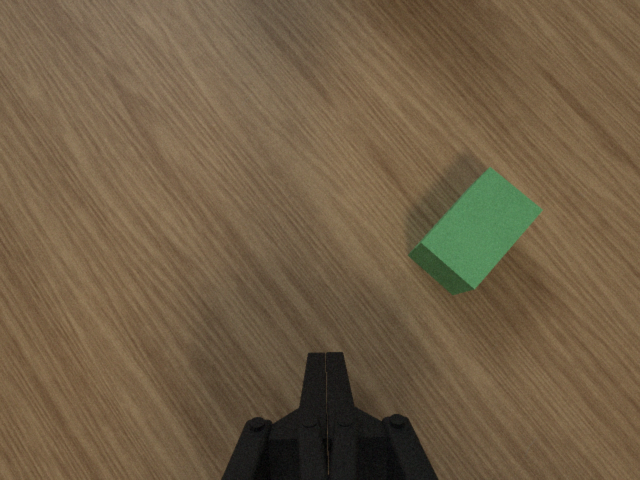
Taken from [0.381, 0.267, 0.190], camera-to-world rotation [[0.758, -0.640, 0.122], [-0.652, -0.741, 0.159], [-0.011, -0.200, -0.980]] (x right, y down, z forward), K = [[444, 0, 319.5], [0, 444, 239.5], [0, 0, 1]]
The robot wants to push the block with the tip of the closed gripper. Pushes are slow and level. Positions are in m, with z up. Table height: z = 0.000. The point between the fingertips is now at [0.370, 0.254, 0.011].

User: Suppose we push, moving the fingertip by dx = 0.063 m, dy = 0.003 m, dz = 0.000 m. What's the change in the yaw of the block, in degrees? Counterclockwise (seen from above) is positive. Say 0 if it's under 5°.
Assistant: 0
